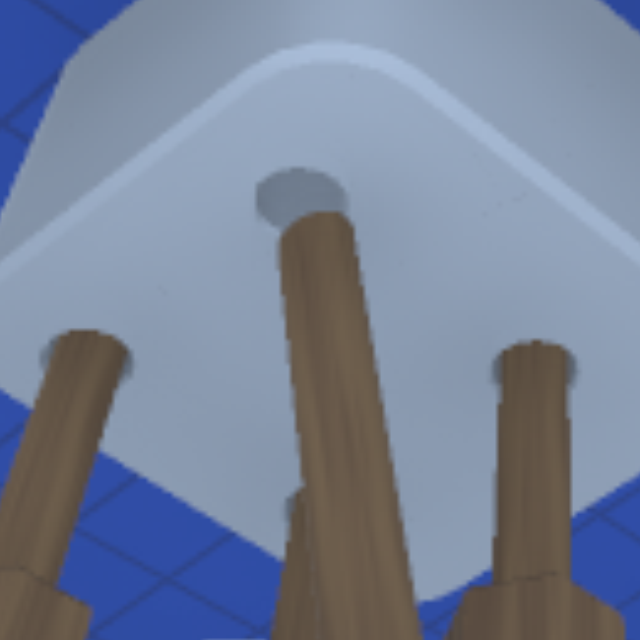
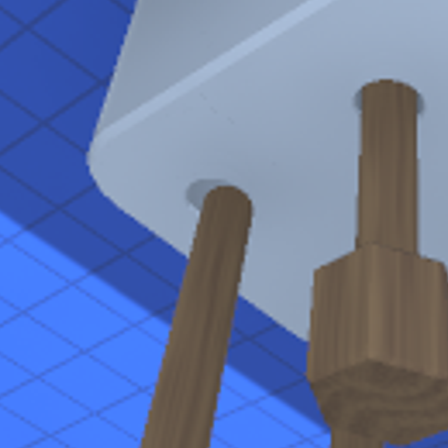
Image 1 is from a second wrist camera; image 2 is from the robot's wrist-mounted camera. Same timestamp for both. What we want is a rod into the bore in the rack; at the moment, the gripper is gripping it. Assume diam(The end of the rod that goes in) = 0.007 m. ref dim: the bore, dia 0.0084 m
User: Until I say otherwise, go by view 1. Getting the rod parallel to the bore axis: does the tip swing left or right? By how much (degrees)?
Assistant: right, 16°
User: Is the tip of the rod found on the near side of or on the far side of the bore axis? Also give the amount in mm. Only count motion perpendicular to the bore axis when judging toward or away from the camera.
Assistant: far side, 2 mm
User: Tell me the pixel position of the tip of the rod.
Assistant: [315, 240]
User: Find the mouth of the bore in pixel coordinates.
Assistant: [299, 204]
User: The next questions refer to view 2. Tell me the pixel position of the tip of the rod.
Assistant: [228, 208]
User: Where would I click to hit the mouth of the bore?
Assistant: [216, 200]
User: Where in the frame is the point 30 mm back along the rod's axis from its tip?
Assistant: [179, 427]
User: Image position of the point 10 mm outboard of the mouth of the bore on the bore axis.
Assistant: [202, 275]
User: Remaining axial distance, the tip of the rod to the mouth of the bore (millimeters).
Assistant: 2 mm
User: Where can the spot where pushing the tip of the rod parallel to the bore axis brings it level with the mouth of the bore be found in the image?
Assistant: [230, 193]
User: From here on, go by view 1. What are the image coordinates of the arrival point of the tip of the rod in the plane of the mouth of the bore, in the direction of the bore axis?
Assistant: [319, 220]
